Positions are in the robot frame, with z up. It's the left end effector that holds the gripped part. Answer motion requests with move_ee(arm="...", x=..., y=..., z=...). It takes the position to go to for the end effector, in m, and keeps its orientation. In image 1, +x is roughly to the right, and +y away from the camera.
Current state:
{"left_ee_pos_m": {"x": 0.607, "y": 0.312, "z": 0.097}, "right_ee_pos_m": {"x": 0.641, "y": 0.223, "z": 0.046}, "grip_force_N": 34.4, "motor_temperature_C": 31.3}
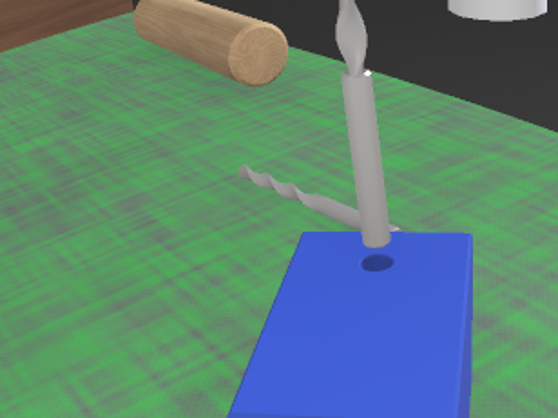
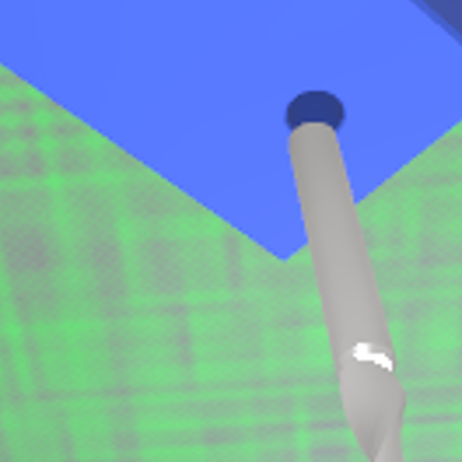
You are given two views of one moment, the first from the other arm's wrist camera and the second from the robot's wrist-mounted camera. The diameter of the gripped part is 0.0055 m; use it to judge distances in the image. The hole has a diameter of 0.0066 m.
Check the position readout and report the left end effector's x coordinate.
0.607
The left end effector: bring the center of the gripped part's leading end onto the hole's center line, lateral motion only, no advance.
move_ee(arm="left", x=0.607, y=0.313, z=0.097)
